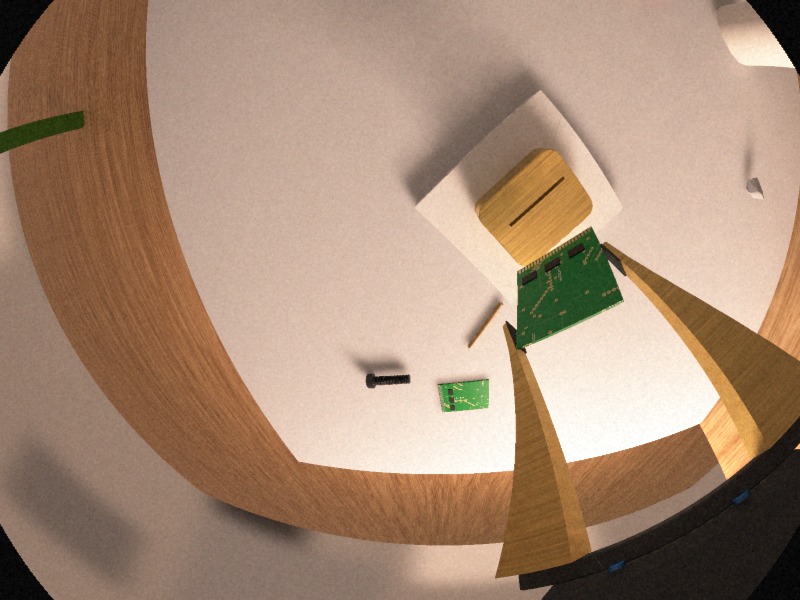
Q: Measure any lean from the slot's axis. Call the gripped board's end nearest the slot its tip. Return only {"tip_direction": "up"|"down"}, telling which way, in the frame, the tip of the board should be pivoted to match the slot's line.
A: {"tip_direction": "down"}

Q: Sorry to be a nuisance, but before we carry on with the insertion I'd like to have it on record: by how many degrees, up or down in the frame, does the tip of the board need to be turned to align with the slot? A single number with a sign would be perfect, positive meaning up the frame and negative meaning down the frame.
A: -13°

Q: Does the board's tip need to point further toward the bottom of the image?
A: Yes

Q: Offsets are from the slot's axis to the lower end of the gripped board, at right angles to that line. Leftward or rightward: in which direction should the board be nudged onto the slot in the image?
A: Rightward

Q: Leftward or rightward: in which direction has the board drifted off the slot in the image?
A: Leftward

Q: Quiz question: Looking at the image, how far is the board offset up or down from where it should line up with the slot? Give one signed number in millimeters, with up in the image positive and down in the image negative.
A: -18 mm

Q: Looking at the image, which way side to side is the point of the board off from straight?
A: Right

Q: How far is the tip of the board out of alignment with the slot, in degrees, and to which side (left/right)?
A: 11 degrees, right
